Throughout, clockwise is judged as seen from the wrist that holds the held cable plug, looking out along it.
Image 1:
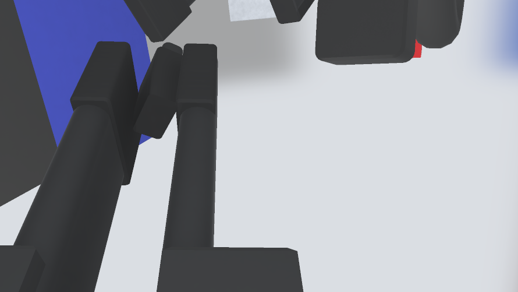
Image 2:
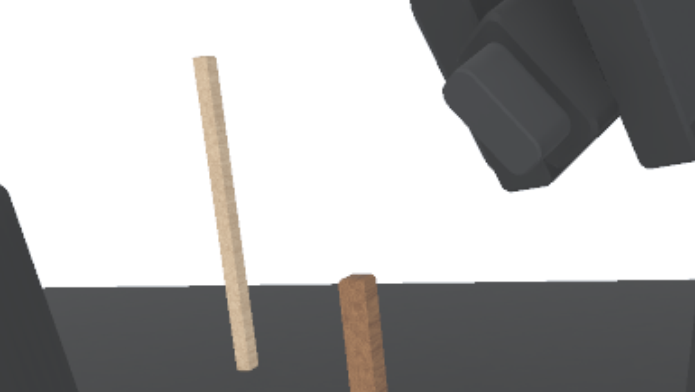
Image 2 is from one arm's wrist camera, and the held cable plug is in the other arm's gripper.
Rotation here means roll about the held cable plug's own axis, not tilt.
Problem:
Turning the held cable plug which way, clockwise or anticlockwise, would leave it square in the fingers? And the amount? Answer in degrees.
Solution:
26° anticlockwise
